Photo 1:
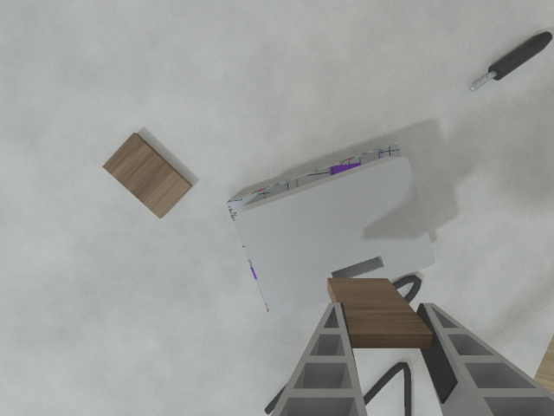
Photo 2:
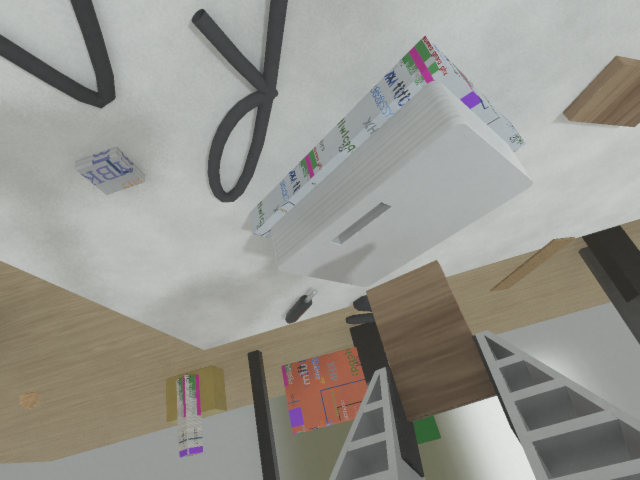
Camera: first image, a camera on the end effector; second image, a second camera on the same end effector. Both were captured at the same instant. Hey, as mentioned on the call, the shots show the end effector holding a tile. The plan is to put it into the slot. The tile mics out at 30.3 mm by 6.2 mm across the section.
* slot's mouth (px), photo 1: (358,269)
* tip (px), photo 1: (356,283)
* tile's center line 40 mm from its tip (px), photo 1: (382,327)
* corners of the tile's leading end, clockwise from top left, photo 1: (327,277), (387,277), (386,289), (326,289)
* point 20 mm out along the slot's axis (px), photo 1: (368,282)
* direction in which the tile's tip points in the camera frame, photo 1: [-0.01, -0.20, 0.98]
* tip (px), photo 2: (402,278)
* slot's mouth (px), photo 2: (359,225)
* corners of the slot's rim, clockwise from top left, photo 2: (330,242), (381,202), (392,207), (341,245)
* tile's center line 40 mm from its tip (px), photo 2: (442,380)
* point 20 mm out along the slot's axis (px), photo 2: (373,265)
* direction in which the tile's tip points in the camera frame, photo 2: [-0.22, -0.81, 0.54]
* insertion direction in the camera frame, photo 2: [-0.22, -0.83, 0.51]
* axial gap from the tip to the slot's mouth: 28.7 mm
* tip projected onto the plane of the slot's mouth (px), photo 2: (380,219)
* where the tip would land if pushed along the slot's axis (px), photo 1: (343,264)
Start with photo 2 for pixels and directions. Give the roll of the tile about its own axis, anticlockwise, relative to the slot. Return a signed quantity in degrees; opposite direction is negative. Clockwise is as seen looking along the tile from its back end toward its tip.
-19
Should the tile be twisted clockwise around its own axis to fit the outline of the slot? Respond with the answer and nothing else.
no
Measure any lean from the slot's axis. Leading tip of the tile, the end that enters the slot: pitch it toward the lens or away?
Toward the lens
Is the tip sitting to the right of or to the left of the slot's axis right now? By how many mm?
right, 9.2 mm
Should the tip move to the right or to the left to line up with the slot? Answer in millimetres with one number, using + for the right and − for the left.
-9.2
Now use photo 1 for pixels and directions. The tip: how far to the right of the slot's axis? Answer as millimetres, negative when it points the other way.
-8.7
